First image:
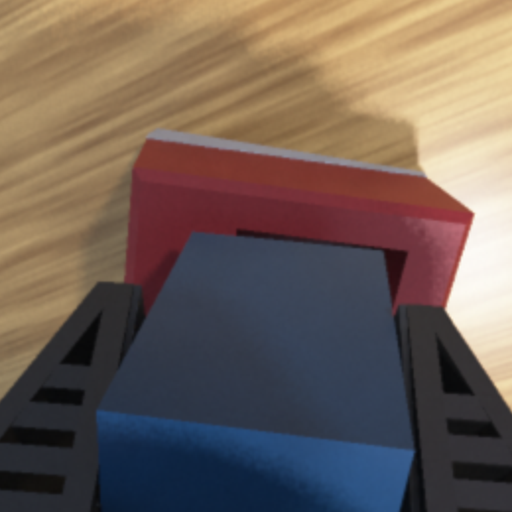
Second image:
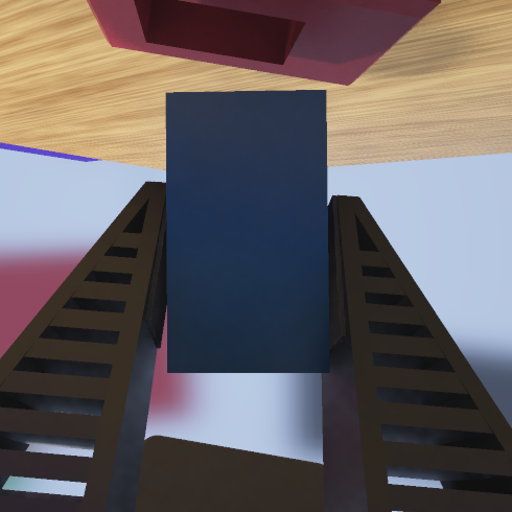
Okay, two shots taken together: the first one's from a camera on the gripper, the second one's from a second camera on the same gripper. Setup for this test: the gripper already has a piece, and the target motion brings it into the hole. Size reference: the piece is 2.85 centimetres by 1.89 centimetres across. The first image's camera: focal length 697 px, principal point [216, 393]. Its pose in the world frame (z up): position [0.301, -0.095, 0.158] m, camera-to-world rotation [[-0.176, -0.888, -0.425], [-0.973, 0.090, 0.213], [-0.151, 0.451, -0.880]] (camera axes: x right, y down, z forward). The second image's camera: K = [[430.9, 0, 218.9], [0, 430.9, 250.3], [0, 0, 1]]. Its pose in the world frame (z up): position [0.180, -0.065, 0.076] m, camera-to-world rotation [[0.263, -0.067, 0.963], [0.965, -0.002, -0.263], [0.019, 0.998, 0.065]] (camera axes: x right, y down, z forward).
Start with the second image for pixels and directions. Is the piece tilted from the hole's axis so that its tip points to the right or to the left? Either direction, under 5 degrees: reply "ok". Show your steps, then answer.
Tip at [243, 109]
30 mm back along its center line: [245, 259]
If it were straight, that would be at [222, 257]
The difference has a component of 22.1 px to the right
At about 4.97 px/mm, that's 22.1 / 4.97 = 4.4 mm
Its back end leans asin(4.4 / 30) = 8° that way, so its tip points to the left
Final answer: left
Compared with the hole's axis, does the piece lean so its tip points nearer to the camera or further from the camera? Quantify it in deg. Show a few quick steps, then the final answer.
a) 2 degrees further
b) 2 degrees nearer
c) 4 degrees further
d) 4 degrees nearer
If it were straight, the piece would be seen about 75° from end-on
It's seen about 71° from end-on
Its back end leans 75 - 71 = 4° nearer to the camera, so its tip points further from the camera
Final answer: c
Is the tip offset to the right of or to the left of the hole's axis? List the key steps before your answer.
Tip at [243, 109], hole at [217, 33]
Gap along the axis ≈ 12.4 mm
Pushed straight in, it lands at [252, 46]
Its miss has a component of 37.3 px to the right
Scale that way ≈ 5.16 px/mm
Offset = 37.3 / 5.16 = 7.2 mm
Final answer: right
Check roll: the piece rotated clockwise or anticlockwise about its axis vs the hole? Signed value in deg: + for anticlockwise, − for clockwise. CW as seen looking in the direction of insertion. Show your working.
Across its tip, its midline runs from [172, 110] to [315, 108]
Matched to the hole, that would run from [172, 108] to [314, 109]
So it's rolled about 4° anticlockwise
Final answer: 4
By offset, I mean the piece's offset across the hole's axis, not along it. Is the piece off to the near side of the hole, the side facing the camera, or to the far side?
far
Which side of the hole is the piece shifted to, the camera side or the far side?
The far side, 3.2 mm.
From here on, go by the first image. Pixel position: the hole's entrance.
[311, 295]
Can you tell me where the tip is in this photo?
[280, 299]
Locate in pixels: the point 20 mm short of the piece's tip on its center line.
[269, 360]
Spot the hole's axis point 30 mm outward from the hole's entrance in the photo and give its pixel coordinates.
[340, 372]
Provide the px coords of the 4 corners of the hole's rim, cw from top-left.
[236, 228], [408, 251], [380, 355], [220, 336]
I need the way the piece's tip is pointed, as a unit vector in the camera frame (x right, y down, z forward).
[0.15, -0.52, 0.84]
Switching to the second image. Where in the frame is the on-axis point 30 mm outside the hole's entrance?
[195, 190]
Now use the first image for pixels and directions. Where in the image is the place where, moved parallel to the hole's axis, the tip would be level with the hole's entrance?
[273, 273]
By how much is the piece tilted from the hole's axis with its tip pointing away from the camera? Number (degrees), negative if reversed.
0
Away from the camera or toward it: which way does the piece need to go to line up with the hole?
away
